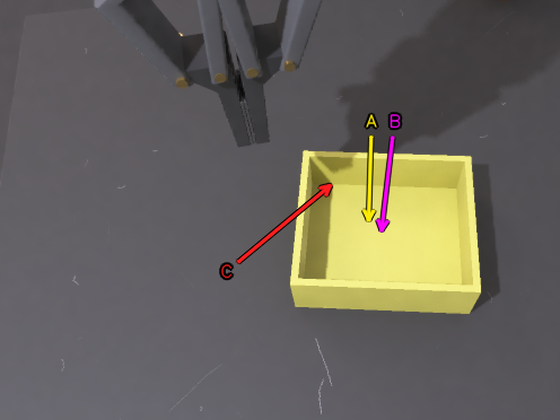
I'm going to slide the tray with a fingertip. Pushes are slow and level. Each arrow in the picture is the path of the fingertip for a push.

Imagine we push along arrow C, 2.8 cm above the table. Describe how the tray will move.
It slides, and turns clockwise by about 20° (seen from above).
